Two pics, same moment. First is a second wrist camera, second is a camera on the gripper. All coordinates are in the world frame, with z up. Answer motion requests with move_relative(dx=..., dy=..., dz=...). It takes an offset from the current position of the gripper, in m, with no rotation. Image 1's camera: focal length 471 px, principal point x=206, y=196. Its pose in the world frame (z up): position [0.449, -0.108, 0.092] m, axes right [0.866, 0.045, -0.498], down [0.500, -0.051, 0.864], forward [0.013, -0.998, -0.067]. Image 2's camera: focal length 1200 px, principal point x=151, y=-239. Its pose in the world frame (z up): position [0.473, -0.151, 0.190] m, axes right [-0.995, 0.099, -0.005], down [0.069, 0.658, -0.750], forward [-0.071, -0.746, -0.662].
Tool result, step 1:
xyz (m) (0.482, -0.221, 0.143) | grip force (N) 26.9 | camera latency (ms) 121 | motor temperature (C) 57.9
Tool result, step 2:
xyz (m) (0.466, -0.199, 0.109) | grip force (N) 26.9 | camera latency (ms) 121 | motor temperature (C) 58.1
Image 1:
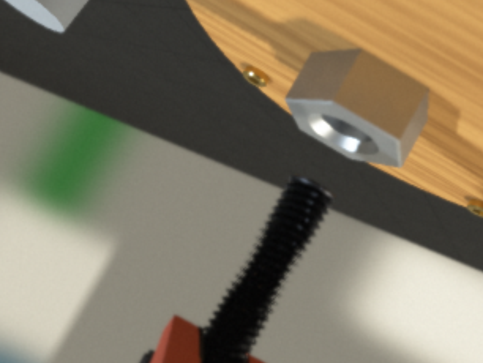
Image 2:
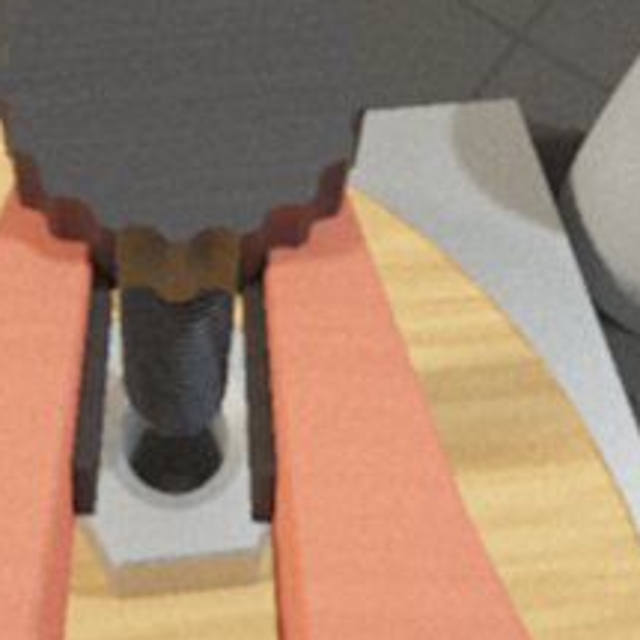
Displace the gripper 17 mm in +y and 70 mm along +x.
move_relative(dx=0.070, dy=0.017, dz=0.000)
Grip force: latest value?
26.9 N
